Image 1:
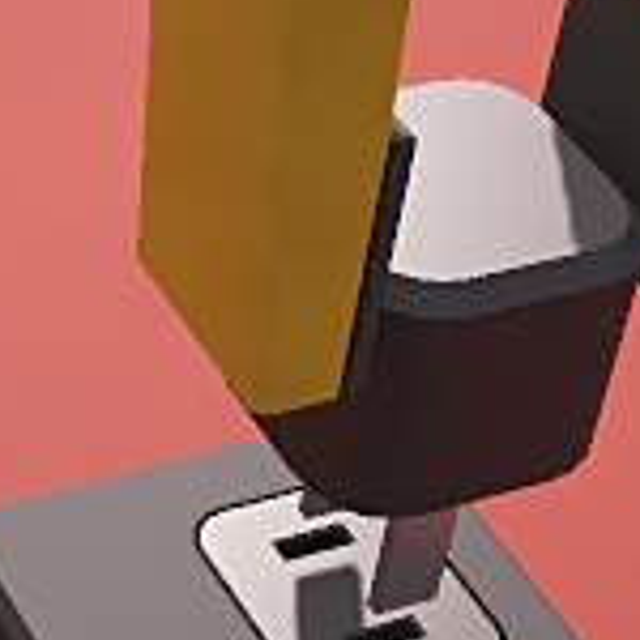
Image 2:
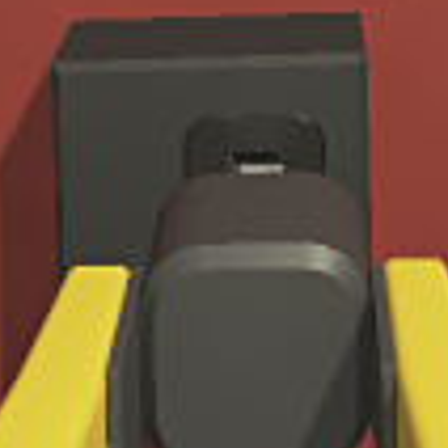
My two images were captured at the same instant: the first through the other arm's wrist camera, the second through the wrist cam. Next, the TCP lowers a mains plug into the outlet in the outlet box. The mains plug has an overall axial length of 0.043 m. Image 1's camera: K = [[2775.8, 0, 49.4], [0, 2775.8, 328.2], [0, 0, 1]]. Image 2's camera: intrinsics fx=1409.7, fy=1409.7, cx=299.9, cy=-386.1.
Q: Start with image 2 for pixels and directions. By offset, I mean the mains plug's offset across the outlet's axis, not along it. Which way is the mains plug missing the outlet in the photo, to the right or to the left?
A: It's missing it to the right.
